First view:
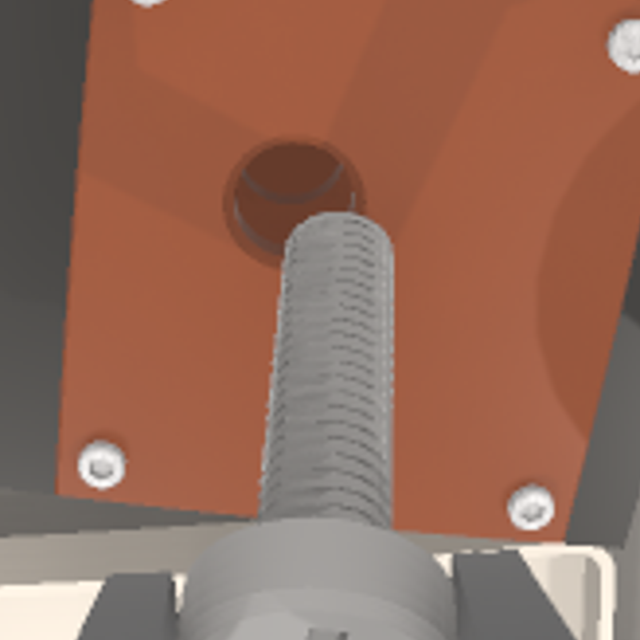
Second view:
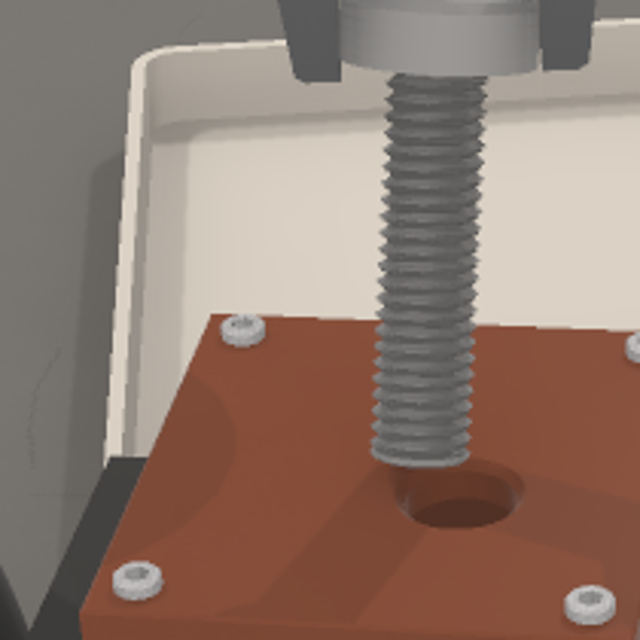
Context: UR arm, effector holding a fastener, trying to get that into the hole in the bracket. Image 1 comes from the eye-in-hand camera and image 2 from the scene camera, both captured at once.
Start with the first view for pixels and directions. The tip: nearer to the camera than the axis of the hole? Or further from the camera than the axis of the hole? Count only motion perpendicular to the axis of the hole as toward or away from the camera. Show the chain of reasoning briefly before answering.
The first view: tip at [339, 252], hole at [294, 204]
The second view: tip at [419, 456], hole at [460, 493]
Let g be the gap along the axis, d the offset away from the first view's camera, and s the offset to the right in the first view
s ≈ 4.3 mm
In the first view it looks 5.4 mm out along the axis: 0.32 g + 0.94 d - 0.04 s = 5.4
In the second view it looks 4.5 mm out along the axis: 0.84 g + 0.54 d - 0.03 s = 4.5
Solving: g = 2.2 mm, d = 5.2 mm
Final answer: Further
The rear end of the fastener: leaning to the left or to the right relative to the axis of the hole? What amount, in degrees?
7° left
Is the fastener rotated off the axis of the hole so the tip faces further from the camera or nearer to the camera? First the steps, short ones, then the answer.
If it were straight, the fastener would be seen about 21° from end-on
It's seen about 39° from end-on
Its rear end leans 39 - 21 = 18° further from the camera, so its tip points nearer to the camera
Final answer: Nearer
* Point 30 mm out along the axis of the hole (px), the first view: [301, 316]
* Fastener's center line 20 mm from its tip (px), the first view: [332, 383]
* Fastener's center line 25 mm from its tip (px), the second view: [429, 247]
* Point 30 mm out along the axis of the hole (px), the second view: [448, 267]
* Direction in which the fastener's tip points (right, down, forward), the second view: [-0.05, 0.96, 0.28]
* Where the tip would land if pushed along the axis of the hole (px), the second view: [420, 472]
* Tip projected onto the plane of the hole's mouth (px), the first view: [338, 244]
